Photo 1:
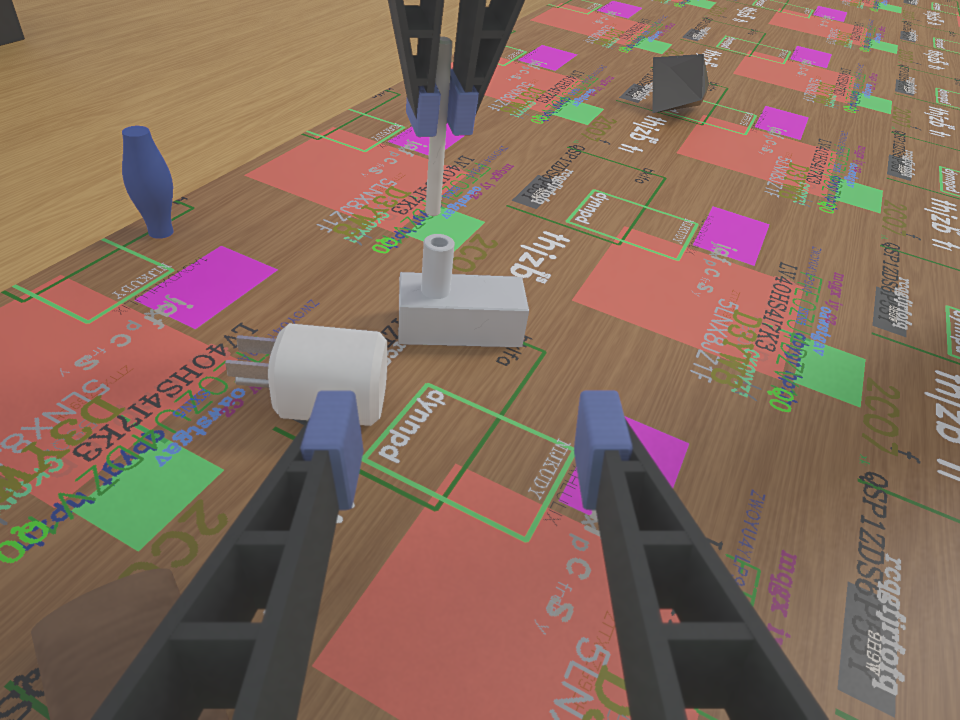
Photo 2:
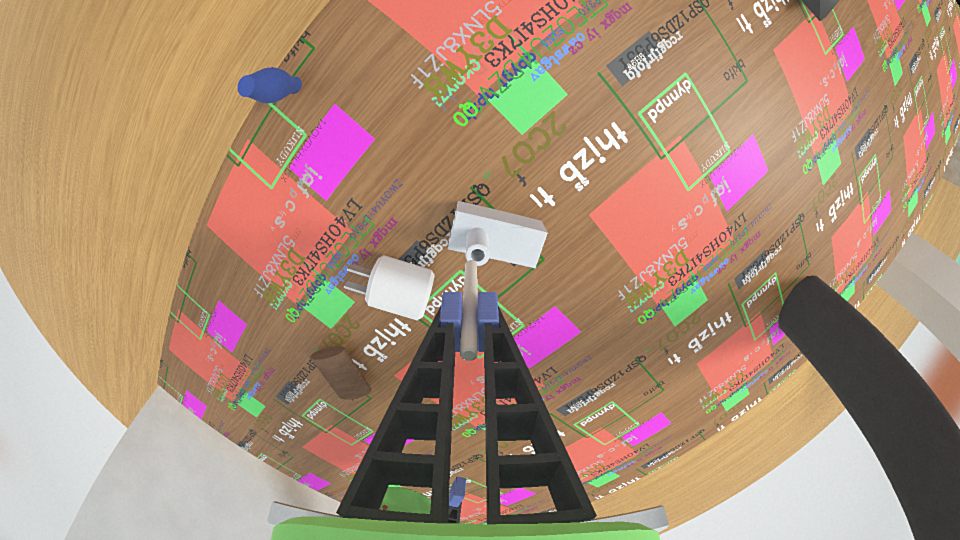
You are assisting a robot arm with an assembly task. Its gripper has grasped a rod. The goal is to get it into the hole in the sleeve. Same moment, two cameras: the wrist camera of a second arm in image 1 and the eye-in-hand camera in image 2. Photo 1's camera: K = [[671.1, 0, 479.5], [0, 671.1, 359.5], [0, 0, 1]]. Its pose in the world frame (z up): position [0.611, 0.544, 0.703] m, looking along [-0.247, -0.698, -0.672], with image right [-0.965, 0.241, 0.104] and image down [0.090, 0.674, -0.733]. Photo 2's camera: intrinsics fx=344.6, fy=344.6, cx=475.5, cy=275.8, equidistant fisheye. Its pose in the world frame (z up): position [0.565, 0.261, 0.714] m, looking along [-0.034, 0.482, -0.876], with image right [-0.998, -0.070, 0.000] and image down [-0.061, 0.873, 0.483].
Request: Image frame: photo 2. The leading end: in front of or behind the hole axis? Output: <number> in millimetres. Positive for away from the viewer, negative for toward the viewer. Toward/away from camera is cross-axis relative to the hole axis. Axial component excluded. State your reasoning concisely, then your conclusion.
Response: Photo 2: leading end at [471, 264], hole at [477, 255]
Photo 1: leading end at [432, 213], hole at [439, 241]
Let g be the gap along the axis, d the offset away from photo 2's camera, and s the offset to the right in photo 2
s ≈ -3.0 mm
In photo 2 it looks 4.2 mm out along the axis: 0.43 g + 0.9 d + 0.02 s = 4.2
In photo 1 it looks 10.1 mm out along the axis: 0.84 g - 0.52 d + 0.16 s = 10.1
Solving: g = 12.0 mm, d = -1.0 mm
Final answer: -1.0
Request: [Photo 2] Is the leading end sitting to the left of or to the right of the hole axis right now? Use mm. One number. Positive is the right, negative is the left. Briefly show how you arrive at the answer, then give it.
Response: Leading end at [471, 264], hole at [477, 255]
Gap along the axis ≈ 11.9 mm
Pushed straight in, it lands at [471, 253]
Its miss has a component of 6.1 px to the left
Scale that way ≈ 2.06 px/mm
Offset = 6.1 / 2.06 = 3.0 mm
Final answer: -3.0
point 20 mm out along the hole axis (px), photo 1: [442, 194]
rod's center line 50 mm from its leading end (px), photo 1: [441, 74]
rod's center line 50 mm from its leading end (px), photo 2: [469, 333]
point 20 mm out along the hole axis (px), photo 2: [477, 275]
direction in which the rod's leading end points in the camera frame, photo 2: [0.00, -0.48, 0.88]
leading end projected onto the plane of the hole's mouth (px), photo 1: [431, 240]
